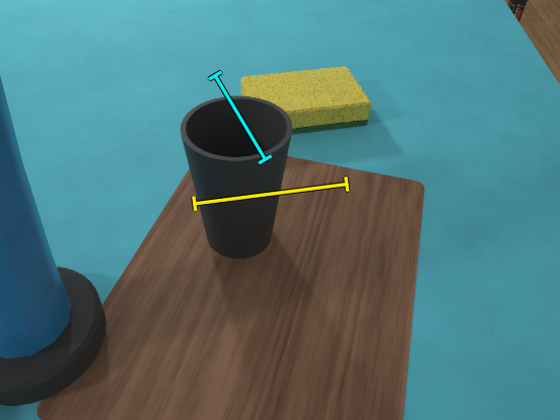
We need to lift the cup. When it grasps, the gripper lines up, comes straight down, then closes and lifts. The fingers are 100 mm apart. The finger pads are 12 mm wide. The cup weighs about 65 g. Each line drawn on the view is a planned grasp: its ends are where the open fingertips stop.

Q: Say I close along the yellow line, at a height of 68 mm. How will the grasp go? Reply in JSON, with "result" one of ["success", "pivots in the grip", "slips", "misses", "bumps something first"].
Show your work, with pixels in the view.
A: Open fingertips: (194, 203) and (346, 184)
Way in: clear.
The fingers overlap it by 33 mm from their tips.
They meet a corner or a slope.
That's too steep for friction to hold.
Answer: {"result": "slips"}
